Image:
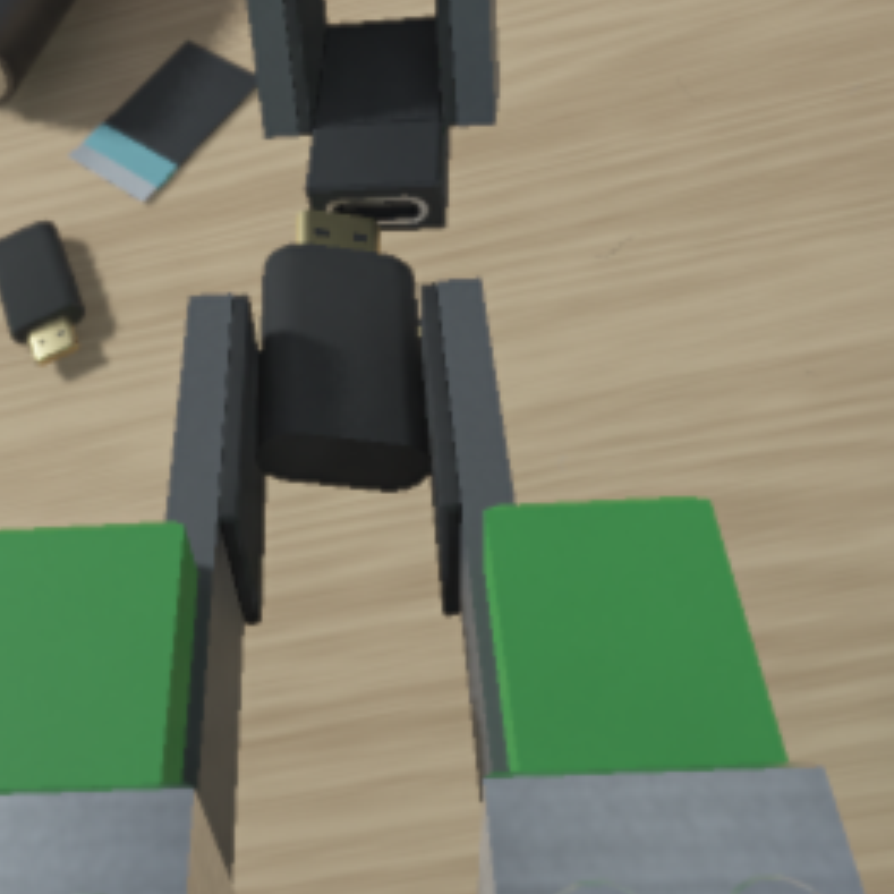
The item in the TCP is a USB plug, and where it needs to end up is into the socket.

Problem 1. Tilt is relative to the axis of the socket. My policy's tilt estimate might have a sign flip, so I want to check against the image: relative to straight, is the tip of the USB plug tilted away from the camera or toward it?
The tip is tilted away from the camera.
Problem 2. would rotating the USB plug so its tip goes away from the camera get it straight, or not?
no
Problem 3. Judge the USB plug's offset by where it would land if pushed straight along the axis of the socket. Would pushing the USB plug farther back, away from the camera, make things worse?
Yes
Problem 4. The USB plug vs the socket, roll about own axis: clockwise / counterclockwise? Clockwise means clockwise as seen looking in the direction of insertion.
Clockwise
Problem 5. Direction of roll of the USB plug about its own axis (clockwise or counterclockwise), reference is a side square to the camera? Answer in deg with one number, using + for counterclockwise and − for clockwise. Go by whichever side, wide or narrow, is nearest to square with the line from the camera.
-13
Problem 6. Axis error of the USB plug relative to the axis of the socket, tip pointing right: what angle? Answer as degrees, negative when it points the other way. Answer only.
-5
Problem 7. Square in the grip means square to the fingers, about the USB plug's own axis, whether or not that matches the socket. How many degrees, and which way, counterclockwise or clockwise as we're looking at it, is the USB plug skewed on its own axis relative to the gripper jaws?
15 degrees clockwise
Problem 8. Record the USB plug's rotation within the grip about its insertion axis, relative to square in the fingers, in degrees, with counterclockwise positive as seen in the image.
-15°
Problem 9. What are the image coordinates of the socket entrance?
(376, 211)
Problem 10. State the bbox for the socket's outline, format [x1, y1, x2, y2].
[332, 200, 420, 221]
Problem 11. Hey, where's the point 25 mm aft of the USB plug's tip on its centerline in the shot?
(342, 425)
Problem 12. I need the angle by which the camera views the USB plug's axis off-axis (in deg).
42 degrees
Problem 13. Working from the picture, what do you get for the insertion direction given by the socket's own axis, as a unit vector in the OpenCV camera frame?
[0.10, -0.81, 0.58]
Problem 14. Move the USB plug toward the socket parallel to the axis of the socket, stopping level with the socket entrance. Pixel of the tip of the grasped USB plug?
(338, 212)
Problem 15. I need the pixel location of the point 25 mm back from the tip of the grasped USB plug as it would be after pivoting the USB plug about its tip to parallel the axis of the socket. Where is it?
(312, 451)
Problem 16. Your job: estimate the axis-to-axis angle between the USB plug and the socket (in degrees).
11 degrees
